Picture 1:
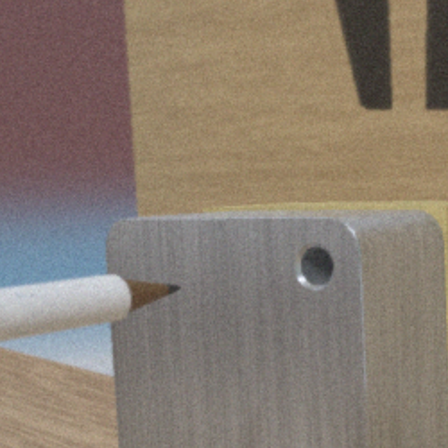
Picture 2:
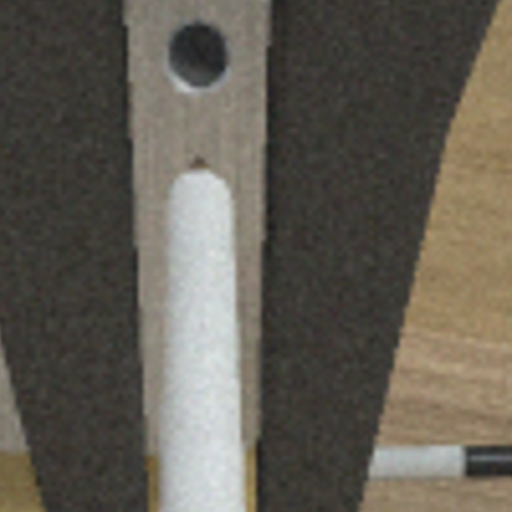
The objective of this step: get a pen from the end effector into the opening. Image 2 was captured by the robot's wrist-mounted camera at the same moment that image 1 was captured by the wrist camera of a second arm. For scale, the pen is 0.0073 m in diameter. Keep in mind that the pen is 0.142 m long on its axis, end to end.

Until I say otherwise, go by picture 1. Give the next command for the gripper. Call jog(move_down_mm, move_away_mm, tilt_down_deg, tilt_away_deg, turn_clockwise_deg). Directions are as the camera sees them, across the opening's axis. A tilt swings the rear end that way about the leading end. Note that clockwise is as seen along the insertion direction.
jog(0.0, 0.0, 0, 0, 0)
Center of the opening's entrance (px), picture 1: (314, 266)
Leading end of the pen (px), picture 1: (179, 287)
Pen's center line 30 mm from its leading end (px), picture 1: (34, 309)
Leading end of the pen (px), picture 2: (199, 159)
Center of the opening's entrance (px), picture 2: (198, 57)
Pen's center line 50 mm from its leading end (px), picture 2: (200, 330)
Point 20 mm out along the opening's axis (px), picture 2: (198, 106)
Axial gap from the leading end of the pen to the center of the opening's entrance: 39 mm
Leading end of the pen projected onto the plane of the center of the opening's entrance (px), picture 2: (198, 57)
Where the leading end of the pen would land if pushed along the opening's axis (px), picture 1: (314, 266)
